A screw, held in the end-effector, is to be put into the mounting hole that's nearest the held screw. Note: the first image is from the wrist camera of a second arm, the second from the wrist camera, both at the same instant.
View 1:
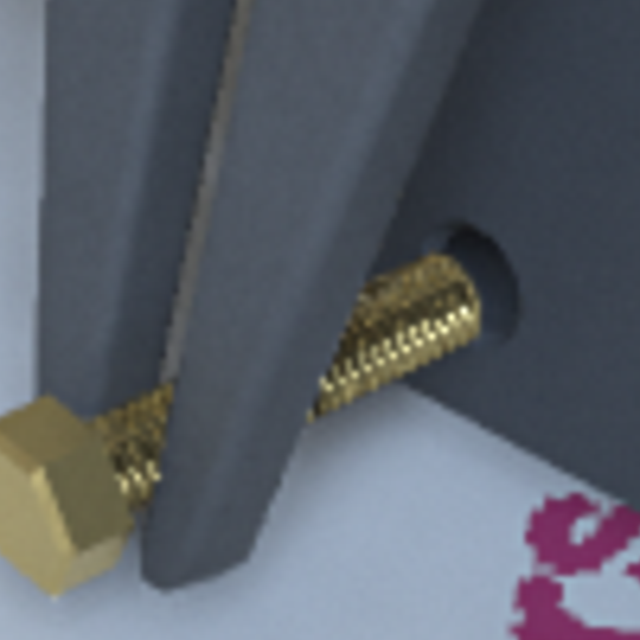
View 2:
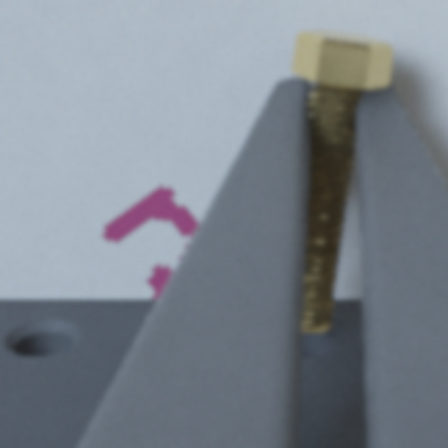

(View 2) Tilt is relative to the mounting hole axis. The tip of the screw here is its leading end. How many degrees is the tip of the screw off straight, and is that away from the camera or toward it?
7°, toward the camera
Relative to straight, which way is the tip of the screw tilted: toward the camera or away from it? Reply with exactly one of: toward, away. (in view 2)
toward
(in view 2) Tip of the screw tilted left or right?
Left
